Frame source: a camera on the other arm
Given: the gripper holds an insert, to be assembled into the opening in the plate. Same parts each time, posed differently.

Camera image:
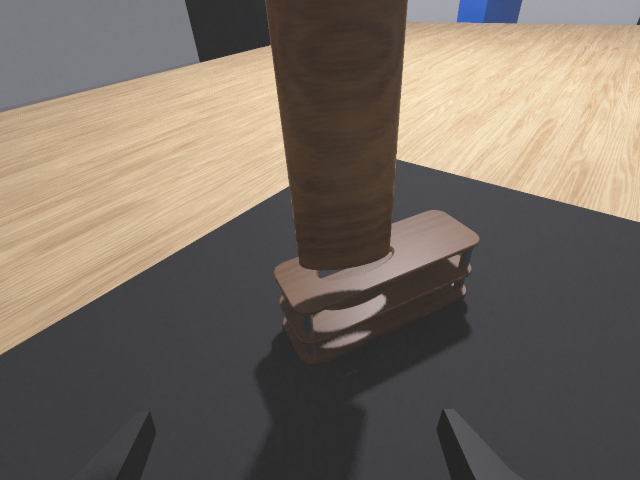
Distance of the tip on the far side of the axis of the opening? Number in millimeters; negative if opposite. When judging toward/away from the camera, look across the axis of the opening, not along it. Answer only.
-15.4

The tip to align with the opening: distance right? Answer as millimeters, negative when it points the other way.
5.1

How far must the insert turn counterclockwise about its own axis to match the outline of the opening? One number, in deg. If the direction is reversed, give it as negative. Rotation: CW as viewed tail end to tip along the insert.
16
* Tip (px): (344, 256)

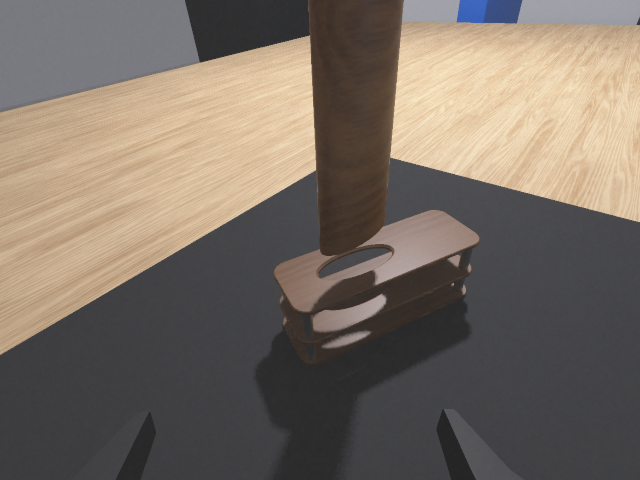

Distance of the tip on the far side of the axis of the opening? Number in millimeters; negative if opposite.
-6.0

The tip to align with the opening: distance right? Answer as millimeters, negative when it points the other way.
1.0

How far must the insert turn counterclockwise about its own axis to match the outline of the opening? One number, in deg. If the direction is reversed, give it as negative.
-18
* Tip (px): (354, 234)

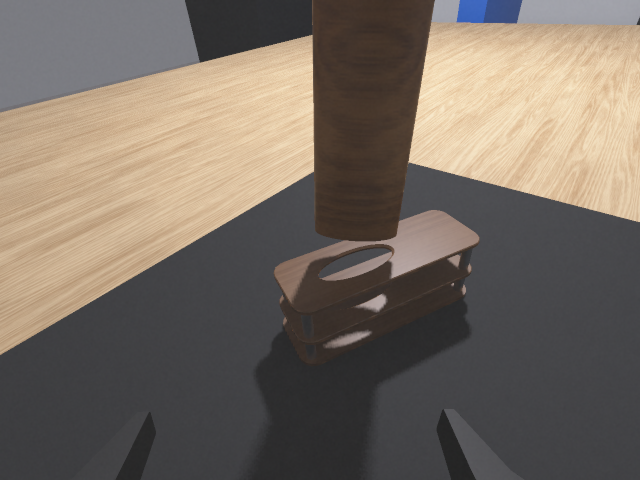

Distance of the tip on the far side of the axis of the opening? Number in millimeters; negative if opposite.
6.8

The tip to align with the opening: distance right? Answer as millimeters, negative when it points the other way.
0.4

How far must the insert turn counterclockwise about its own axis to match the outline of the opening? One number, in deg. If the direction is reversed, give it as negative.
32
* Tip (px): (355, 231)

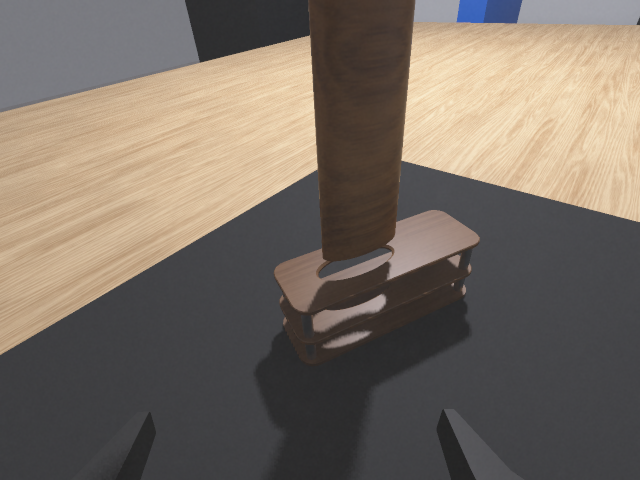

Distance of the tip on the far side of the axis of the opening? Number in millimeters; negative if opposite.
-2.7

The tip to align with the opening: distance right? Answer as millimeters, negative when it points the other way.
-1.8

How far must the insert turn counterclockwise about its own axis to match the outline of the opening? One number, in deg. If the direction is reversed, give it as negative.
-4
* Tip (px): (360, 244)

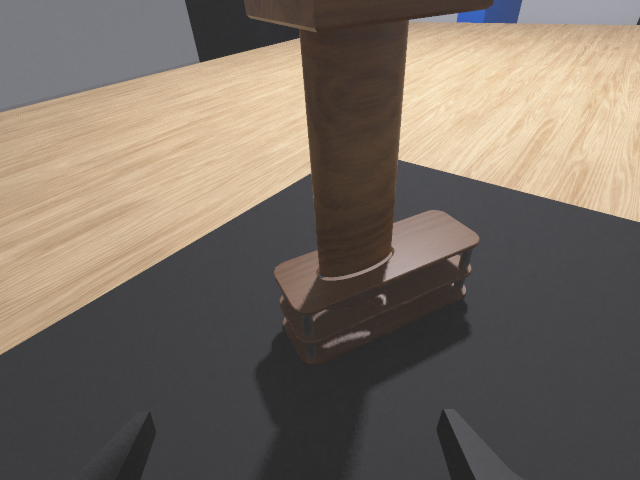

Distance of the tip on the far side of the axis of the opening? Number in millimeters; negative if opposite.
0.0

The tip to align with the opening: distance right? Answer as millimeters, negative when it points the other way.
0.0

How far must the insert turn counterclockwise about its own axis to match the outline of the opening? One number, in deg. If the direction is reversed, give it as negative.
0
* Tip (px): (356, 260)

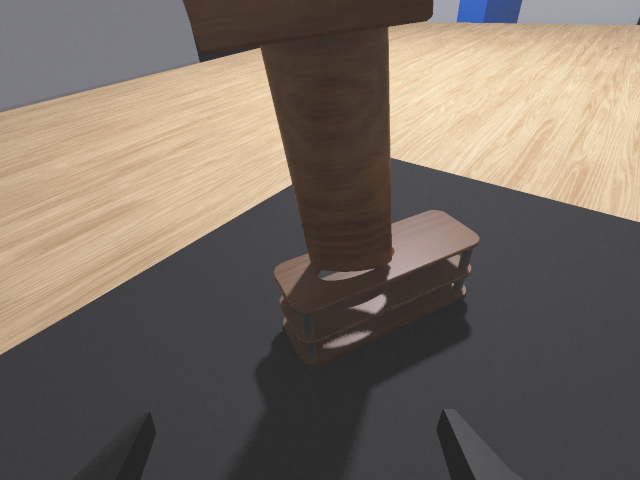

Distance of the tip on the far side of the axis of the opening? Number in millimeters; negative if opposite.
-1.6

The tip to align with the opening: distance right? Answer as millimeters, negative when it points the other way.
2.7

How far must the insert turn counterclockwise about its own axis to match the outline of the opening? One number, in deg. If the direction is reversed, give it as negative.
31
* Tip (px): (350, 260)

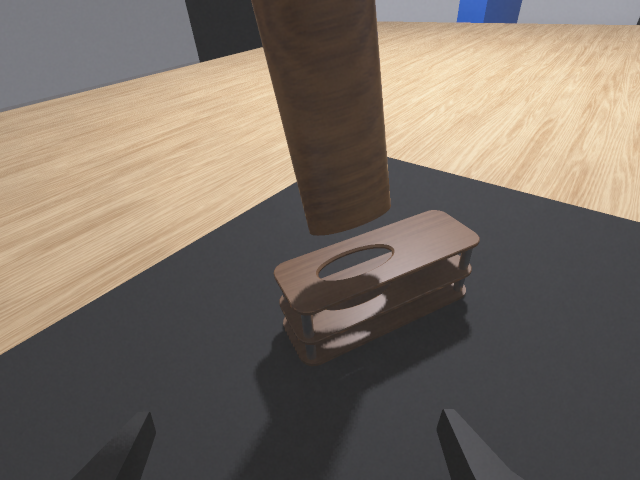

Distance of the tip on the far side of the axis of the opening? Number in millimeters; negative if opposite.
0.5

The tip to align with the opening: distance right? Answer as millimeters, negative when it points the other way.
2.5

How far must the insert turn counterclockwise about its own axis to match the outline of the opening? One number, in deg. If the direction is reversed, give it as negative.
7
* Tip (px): (350, 218)
